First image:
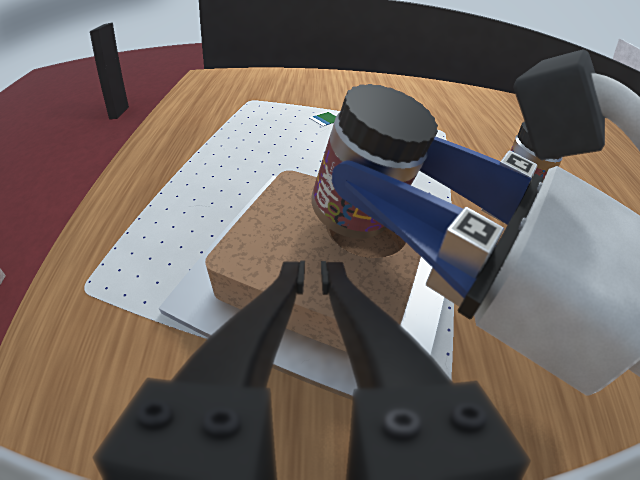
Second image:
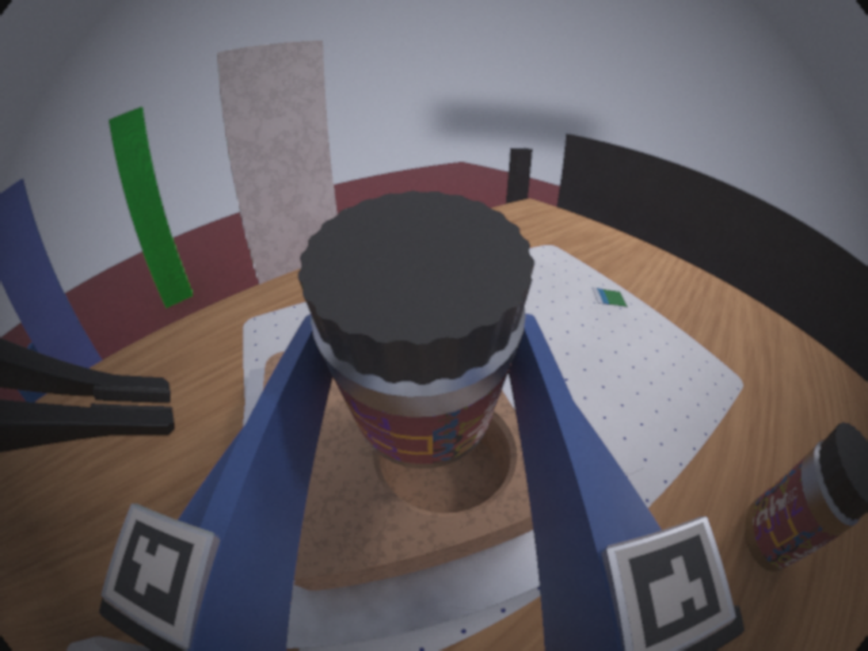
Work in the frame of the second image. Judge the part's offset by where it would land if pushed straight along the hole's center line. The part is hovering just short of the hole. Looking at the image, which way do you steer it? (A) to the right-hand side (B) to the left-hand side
A

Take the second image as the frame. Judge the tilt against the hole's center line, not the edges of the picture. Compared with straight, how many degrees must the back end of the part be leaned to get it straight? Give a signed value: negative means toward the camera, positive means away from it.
+13°

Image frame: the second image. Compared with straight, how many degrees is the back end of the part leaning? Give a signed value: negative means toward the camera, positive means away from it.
-13°

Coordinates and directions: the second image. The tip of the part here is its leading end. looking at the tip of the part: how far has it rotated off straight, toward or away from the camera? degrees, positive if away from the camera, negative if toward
+13°

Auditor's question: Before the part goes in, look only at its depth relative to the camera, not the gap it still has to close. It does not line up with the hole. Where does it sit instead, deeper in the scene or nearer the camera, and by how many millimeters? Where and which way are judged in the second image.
Deeper in the scene, 10.1 mm
